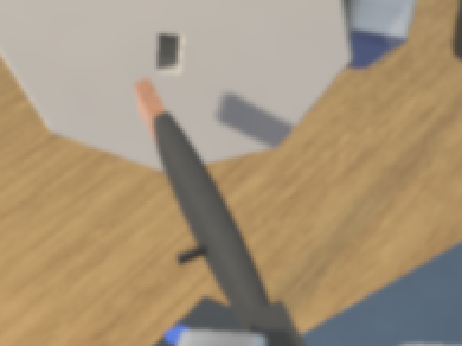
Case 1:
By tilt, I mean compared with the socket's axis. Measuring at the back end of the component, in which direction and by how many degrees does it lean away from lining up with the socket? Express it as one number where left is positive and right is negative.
-21°
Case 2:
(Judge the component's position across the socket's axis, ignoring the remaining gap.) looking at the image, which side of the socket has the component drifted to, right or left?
left
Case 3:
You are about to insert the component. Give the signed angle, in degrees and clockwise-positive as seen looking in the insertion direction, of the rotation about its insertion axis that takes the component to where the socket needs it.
+11°
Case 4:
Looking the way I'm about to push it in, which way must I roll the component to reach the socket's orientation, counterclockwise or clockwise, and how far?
Clockwise, 11°.
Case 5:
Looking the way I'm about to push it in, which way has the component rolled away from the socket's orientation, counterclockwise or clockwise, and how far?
Counterclockwise, 11°.
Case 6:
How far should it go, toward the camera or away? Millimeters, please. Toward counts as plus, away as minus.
+0.6 mm
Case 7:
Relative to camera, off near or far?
Far
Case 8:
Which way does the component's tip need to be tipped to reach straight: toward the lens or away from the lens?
Away from the lens, by 5°.
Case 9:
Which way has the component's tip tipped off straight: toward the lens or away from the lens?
Toward the lens, by 5°.
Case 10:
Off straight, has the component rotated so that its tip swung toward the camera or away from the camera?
Toward the camera
